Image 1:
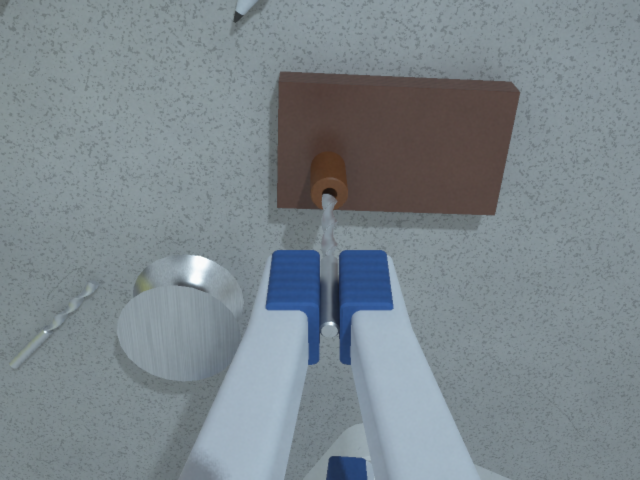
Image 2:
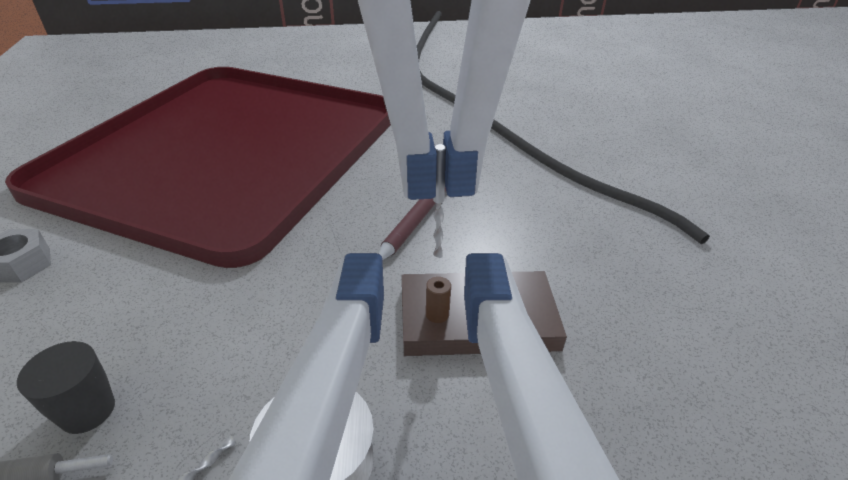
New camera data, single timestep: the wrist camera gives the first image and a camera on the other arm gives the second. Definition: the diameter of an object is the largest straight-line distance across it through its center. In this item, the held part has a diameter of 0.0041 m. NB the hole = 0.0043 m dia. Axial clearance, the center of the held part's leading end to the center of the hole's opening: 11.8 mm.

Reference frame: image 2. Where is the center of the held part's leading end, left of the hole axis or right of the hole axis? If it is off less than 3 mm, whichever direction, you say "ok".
ok

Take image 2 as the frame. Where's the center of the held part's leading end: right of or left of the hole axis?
left

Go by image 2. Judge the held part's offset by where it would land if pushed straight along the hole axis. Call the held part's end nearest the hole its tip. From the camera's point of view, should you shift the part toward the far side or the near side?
The near side

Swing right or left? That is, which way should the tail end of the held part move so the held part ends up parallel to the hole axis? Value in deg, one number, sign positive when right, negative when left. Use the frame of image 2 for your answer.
1

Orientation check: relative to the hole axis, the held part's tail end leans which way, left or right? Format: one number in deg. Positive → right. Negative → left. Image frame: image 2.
-1

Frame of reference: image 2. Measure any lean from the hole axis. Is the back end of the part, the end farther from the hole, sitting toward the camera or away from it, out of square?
Toward the camera

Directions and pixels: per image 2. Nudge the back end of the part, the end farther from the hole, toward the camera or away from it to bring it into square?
Away from it
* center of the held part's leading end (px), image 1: [329, 198]
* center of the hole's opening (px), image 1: [329, 195]
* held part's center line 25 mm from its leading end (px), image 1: [329, 251]
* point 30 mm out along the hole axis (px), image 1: [332, 251]
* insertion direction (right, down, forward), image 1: [-0.02, -0.51, 0.86]
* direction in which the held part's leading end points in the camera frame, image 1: [0.00, -0.54, 0.84]
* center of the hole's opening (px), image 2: [438, 284]
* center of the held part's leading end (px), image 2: [437, 255]
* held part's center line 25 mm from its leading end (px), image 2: [438, 209]
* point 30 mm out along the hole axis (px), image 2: [441, 229]
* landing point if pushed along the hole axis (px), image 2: [436, 276]
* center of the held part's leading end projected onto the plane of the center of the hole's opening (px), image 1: [328, 178]

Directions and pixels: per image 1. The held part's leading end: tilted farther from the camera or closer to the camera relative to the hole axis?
closer

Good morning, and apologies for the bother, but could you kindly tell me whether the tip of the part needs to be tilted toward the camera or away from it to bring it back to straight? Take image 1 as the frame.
Away
